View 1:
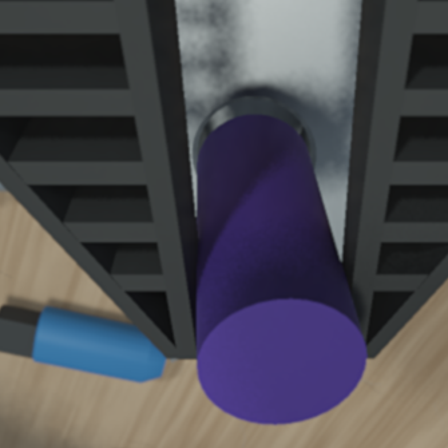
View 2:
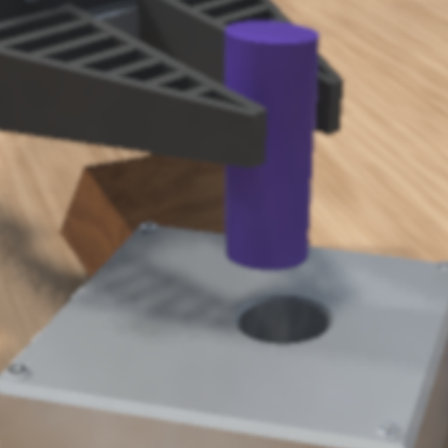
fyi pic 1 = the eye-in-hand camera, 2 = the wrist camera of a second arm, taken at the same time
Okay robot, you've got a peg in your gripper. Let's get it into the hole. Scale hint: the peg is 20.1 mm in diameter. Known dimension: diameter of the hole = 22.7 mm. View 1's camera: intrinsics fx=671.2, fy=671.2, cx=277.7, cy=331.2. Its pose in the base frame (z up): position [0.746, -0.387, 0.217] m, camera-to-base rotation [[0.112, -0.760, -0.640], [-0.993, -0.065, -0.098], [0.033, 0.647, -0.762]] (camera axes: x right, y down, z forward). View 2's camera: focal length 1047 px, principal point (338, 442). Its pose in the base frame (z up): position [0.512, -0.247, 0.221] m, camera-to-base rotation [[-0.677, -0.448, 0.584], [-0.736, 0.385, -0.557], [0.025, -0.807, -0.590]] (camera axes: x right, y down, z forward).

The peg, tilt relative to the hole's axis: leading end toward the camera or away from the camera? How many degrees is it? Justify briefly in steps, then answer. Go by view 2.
If it were straight, the peg would be seen about 64° from end-on
It's seen about 67° from end-on
Its tail end leans 67 - 64 = 3° away from the camera, so its leading end points toward the camera
Final answer: toward, 3°
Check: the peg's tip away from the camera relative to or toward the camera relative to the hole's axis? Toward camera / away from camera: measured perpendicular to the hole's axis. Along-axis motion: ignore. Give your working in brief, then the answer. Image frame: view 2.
View 2: leading end at (266, 253), hole at (283, 318)
View 1: leading end at (254, 169), hole at (254, 157)
Let g be the gap along the axis, d the offset away from view 2's camera, and s the offset to the right in view 2
s ≈ -3.9 mm
In view 2 it looks 15.6 mm out along the axis: 0.87 g + 0.49 d = 15.6
In view 1 it looks 2.1 mm out along the axis: 0.43 g - 0.63 d + 0.64 s = 2.1
Solving: g = 15.9 mm, d = 3.6 mm
Final answer: away
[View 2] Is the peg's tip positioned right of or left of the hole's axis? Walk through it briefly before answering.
Leading end at (266, 253), hole at (283, 318)
Gap along the axis ≈ 15.8 mm
Pushed straight in, it lands at (267, 311)
Its miss has a component of 15.6 px left
Scale that way ≈ 4.03 px/mm
Offset = 15.6 / 4.03 = 3.9 mm
Final answer: left
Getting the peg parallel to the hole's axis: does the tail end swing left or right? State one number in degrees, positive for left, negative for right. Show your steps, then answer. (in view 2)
Leading end at (266, 253)
50 mm back along its center line: (272, 36)
If it were straight, that would be at (263, 38)
The difference has a component of 9.4 px right
At about 4.69 px/mm, that's 9.4 / 4.69 = 2.0 mm
Its tail end leans asin(2.0 / 50) = 2° that way, so its leading end points left
Final answer: 2
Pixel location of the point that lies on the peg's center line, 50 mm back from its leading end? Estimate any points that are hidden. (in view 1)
(281, 362)
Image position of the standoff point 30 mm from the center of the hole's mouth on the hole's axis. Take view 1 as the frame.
(255, 239)
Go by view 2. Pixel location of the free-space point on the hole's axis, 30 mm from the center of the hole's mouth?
(282, 204)
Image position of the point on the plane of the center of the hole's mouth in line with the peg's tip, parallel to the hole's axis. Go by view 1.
(253, 131)
